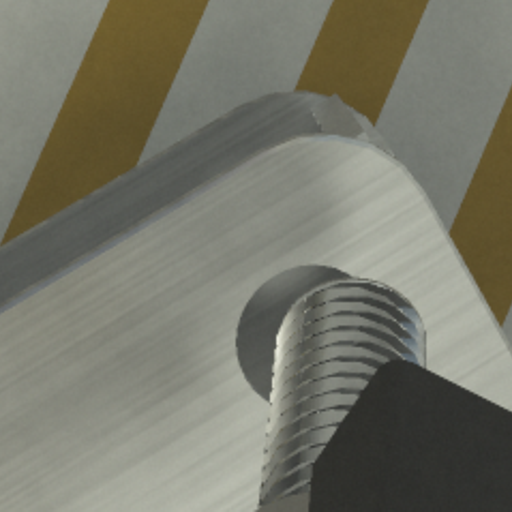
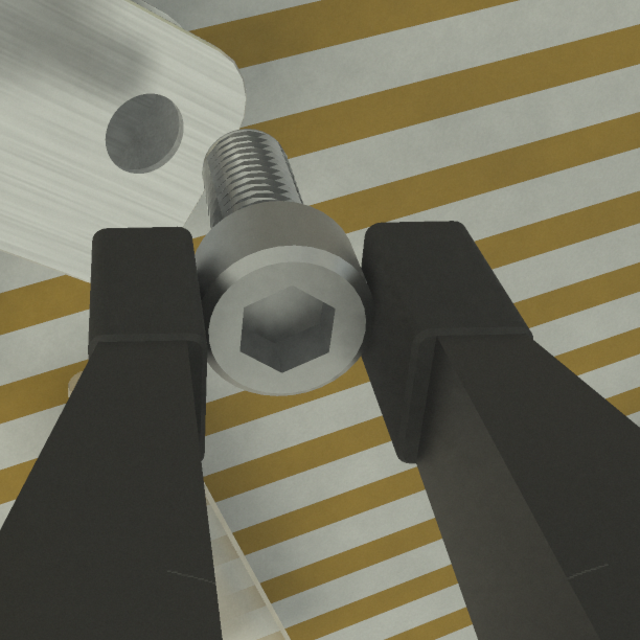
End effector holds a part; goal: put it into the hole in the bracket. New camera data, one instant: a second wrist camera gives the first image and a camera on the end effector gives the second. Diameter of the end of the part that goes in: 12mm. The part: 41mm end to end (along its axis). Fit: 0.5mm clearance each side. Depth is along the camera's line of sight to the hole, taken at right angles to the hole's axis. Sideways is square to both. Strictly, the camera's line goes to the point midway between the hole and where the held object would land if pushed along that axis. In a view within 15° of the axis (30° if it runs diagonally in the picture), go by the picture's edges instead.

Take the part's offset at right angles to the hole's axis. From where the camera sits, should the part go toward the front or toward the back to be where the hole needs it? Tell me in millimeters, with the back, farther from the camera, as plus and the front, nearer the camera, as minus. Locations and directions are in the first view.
+5 mm
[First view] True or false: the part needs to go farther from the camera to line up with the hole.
True
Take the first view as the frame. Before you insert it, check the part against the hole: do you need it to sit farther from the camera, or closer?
Farther
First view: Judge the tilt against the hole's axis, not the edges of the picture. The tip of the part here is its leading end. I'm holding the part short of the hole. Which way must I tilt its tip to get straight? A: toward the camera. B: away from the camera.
B
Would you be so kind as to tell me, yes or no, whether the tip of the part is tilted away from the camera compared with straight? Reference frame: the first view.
No
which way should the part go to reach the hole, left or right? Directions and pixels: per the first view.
left
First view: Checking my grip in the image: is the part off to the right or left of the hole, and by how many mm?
Right, 3 mm
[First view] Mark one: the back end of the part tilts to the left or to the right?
left
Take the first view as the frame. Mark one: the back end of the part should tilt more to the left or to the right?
right
